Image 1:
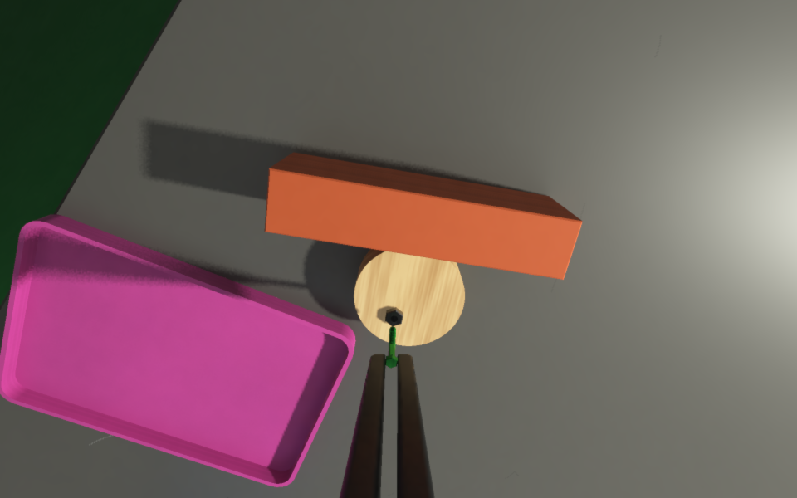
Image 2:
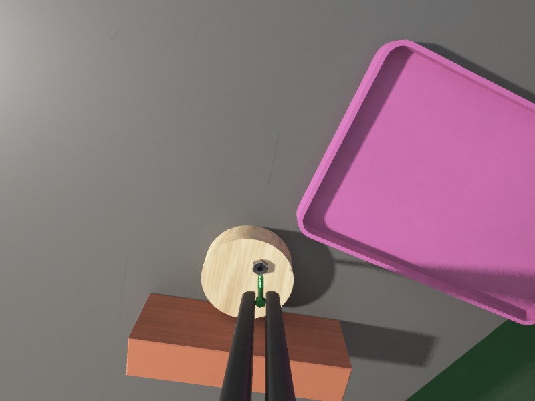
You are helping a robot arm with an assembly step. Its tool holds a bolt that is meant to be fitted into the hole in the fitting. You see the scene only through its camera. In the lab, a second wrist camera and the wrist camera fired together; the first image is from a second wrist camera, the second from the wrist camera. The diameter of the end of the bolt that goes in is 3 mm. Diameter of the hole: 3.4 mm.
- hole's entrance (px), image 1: (394, 318)
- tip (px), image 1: (392, 329)
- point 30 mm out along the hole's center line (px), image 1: (393, 355)
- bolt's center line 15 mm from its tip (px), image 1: (391, 348)
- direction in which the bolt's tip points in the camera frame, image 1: [0.01, -0.38, 0.92]
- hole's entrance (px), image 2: (260, 269)
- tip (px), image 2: (260, 276)
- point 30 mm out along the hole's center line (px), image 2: (259, 301)
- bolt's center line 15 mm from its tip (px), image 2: (260, 292)
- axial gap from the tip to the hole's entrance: 8 mm
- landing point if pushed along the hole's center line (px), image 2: (261, 268)
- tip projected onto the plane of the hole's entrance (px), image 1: (392, 319)
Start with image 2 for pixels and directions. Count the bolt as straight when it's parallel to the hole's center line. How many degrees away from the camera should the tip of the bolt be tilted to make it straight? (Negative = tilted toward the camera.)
-2°
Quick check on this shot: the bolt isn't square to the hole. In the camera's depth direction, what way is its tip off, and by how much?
Away from the camera, 2°
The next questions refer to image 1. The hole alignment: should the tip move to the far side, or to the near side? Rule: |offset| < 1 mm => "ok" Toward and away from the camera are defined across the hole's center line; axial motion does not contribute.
ok
